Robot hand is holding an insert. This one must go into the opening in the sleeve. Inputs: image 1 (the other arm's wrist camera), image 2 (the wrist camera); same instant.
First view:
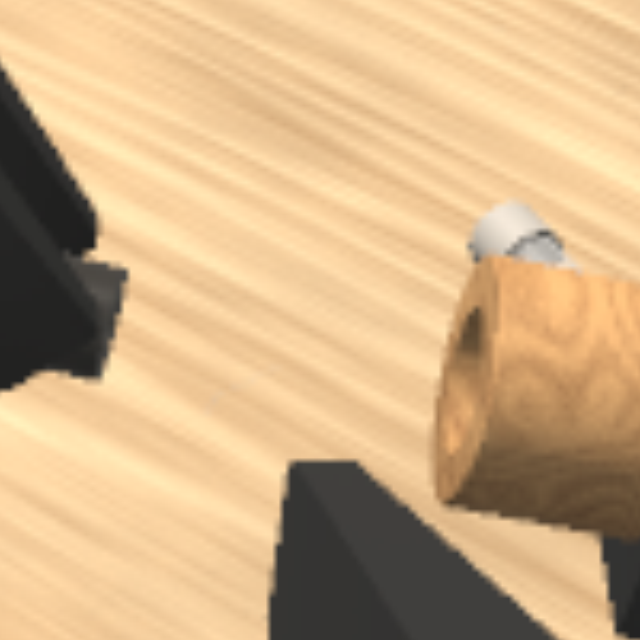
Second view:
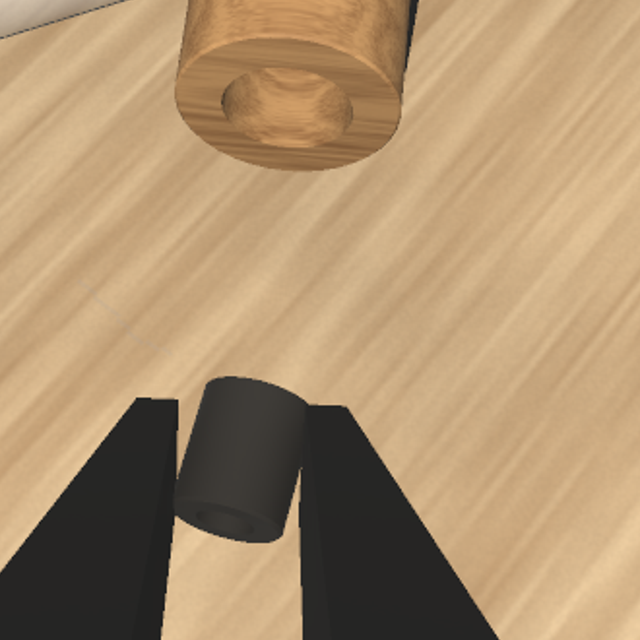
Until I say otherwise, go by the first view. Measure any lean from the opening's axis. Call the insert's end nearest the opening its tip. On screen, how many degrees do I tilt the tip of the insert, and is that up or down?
4°, up
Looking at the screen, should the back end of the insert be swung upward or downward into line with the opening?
downward
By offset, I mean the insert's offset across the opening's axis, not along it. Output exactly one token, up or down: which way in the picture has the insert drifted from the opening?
down
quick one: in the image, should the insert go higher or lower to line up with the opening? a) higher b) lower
a
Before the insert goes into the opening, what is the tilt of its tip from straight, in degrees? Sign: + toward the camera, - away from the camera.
+8°
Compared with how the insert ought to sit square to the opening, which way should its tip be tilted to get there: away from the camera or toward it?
Away from the camera
